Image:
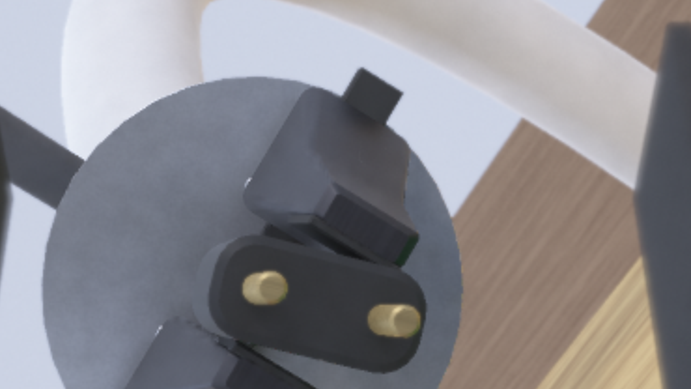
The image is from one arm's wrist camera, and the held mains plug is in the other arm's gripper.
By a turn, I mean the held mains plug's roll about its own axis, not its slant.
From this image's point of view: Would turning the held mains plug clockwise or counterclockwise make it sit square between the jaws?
clockwise
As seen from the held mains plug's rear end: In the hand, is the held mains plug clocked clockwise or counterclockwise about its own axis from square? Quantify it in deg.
clockwise, 16.9°
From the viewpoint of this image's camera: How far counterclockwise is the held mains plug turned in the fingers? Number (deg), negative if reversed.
16.9
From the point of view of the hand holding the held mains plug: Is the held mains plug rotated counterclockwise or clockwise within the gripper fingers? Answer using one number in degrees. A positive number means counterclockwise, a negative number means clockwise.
-16.9
